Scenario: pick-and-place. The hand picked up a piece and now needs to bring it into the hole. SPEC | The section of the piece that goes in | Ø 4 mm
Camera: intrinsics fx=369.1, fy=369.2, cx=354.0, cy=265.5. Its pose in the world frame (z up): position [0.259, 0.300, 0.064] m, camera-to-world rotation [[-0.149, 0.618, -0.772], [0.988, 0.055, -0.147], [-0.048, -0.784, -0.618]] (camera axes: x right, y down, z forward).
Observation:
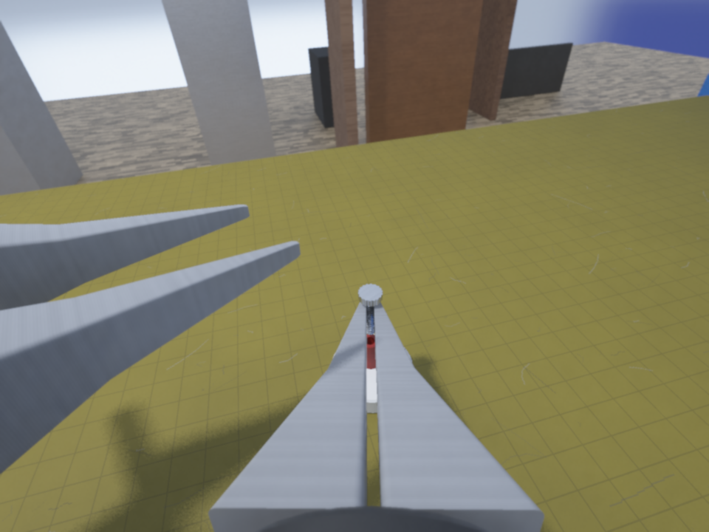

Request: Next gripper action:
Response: Shift the piece 1.7 mm toward the camera. Then push it straight in.

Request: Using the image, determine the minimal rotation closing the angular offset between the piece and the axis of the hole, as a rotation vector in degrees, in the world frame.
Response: [1, -1, 0]

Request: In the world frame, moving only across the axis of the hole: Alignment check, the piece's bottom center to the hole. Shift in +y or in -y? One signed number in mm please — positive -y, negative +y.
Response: 0.0

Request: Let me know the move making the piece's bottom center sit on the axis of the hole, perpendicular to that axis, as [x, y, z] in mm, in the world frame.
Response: [1.7, 0.0, 0.0]

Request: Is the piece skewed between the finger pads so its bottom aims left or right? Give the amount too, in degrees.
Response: Left, 1.1°

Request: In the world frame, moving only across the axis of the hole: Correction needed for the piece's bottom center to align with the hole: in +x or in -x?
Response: +x
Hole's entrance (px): (370, 340)
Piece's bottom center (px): (370, 331)
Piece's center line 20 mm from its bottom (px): (370, 298)
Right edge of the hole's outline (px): (375, 340)
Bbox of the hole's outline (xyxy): [365, 336, 375, 344]
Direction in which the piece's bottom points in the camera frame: [0.03, 0.77, 0.64]
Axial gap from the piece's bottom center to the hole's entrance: 3.4 mm
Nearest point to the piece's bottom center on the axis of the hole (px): (369, 334)
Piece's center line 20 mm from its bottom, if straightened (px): (369, 297)
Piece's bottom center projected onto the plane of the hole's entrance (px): (370, 337)
